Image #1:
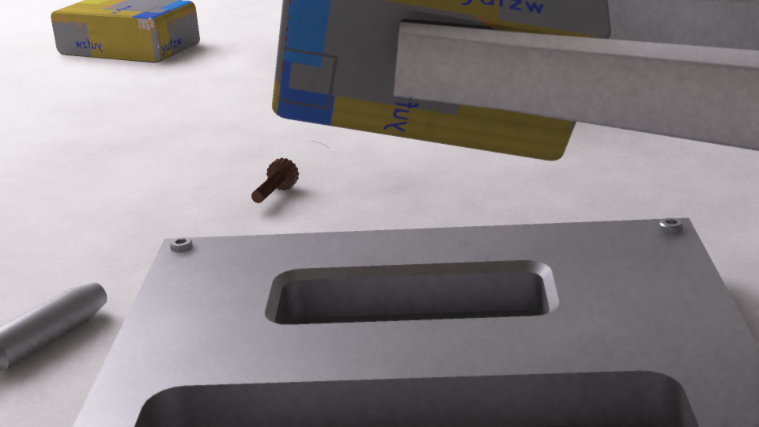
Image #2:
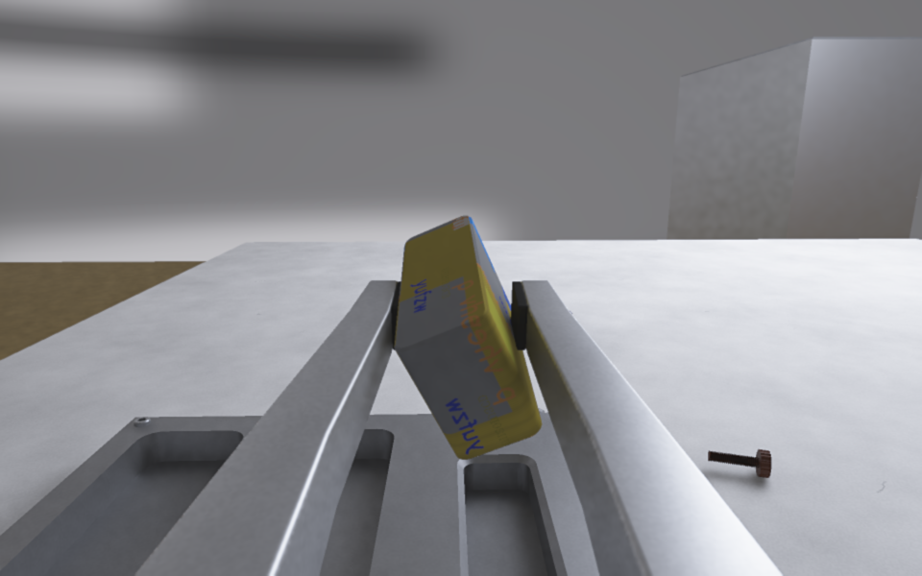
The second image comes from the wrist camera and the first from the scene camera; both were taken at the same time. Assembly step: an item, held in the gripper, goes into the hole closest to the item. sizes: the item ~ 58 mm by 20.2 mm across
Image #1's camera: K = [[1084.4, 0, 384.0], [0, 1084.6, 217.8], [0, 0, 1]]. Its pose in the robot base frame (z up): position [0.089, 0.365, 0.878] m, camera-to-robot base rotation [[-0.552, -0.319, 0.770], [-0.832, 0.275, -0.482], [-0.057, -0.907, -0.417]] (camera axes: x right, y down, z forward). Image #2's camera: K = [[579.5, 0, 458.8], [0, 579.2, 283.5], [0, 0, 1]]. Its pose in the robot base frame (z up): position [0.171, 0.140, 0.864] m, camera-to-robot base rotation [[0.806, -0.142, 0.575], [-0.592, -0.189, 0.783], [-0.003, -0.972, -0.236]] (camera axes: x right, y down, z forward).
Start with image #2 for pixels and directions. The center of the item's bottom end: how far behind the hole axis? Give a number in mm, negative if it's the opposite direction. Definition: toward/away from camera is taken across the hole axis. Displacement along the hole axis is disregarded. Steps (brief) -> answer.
Image #2: lower end at [488, 370], hole at [504, 513]
Image #1: lower end at [420, 106], hole at [411, 291]
Let g be the gap along the axis, d the offset away from image #2's camera, and s the offset to the right in image #2
s ≈ -4.9 mm
In image #2 it looks 33.8 mm out along the axis: 0.82 g + 0.58 d + 0.01 s = 33.8
In image #1 it looks 3.8 mm across the axis (right is positive): -0.99 d + 0.12 s = 3.8
Solving: g = 44.4 mm, d = -4.4 mm
Answer: -4.4

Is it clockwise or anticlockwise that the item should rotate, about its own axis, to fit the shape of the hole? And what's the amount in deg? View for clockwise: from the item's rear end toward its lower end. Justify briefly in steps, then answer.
Across its lower end, its midline runs from [454, 383] to [522, 357]
Matched to the hole, that would run from [454, 384] to [522, 357]
So it's rolled about 1° clockwise
Answer: anticlockwise, 1°

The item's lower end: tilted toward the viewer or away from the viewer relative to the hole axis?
away
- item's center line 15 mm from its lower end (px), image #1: [434, 49]
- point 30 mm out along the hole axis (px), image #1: [404, 165]
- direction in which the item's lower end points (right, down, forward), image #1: [-0.15, 0.65, 0.74]
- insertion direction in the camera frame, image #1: [0.06, 0.91, 0.42]
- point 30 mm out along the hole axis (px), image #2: [506, 415]
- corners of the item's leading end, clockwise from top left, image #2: [450, 327], [509, 304], [542, 433], [459, 462]
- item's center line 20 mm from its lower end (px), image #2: [457, 309]
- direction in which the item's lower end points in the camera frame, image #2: [0.40, 0.81, 0.43]
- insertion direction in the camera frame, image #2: [0.00, 0.97, 0.24]
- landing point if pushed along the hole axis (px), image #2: [486, 522]
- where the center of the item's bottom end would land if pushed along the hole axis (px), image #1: [429, 301]

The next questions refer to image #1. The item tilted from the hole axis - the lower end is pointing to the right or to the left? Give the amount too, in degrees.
left, 12°

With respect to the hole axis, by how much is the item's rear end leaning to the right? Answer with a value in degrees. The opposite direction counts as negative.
12
